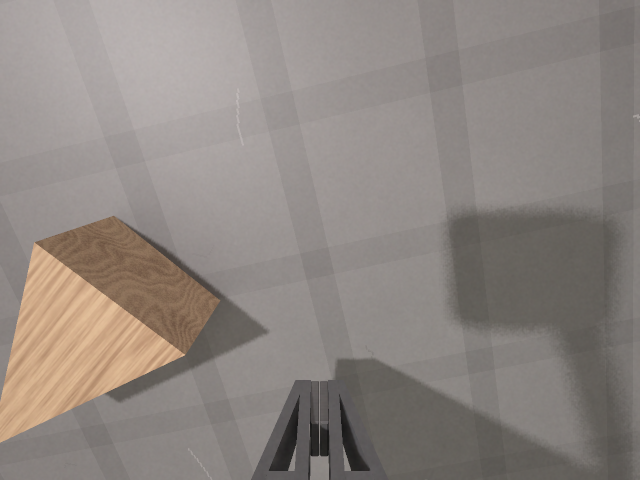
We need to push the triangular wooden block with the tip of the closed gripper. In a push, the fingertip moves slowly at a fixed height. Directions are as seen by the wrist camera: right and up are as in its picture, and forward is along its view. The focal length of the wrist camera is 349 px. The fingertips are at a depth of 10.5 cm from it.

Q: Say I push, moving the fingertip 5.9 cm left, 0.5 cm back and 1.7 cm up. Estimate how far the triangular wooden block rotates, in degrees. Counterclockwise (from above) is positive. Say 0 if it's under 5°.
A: 18
